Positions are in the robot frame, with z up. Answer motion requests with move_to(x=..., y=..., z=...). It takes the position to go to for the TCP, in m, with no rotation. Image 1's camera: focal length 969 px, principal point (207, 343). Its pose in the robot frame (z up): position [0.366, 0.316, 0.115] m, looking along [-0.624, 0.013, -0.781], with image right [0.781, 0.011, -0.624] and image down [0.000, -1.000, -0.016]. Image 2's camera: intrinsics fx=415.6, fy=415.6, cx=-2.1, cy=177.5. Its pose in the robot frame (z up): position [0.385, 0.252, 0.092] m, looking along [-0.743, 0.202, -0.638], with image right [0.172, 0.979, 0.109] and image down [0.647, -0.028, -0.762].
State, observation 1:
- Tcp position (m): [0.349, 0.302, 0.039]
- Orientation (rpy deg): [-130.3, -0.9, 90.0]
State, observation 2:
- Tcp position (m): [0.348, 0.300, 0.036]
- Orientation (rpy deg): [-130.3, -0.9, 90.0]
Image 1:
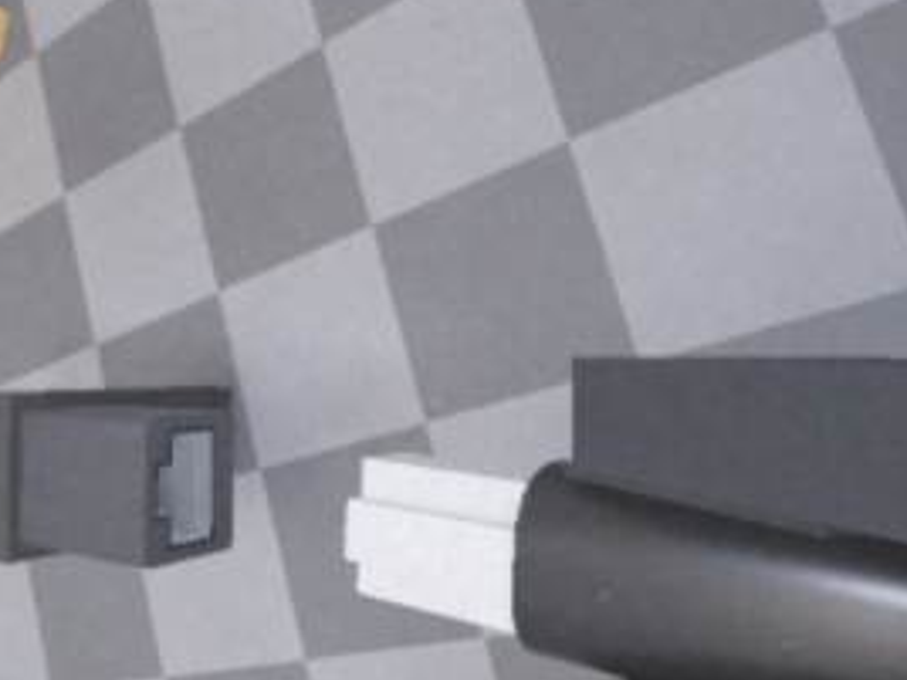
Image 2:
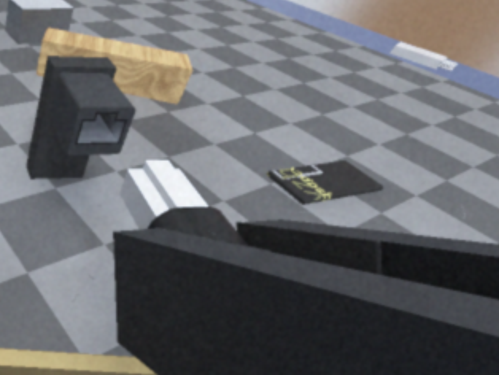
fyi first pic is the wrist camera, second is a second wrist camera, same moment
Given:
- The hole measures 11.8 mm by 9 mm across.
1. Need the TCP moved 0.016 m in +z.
move_to(x=0.348, y=0.300, z=0.052)
